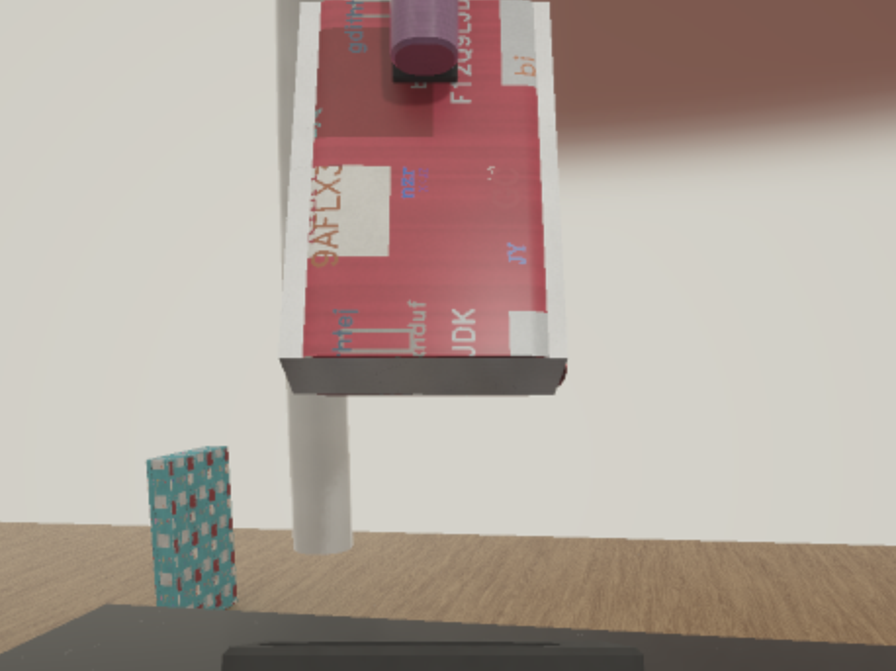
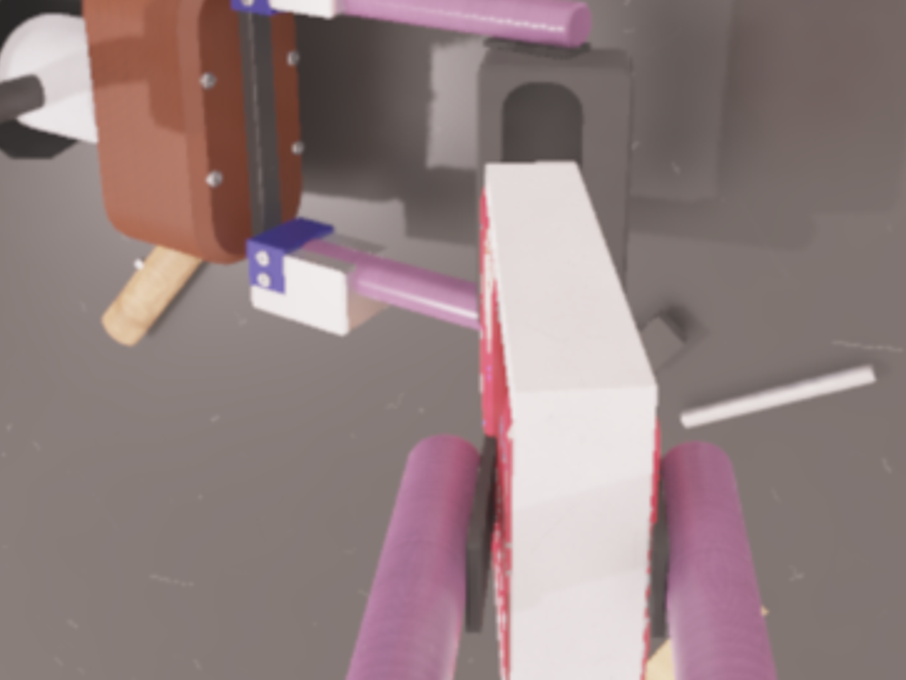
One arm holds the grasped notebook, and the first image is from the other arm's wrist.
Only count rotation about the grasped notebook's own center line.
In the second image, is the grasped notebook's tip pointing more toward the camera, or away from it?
away
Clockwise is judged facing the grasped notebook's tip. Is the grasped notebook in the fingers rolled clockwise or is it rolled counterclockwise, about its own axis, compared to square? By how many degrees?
0 degrees
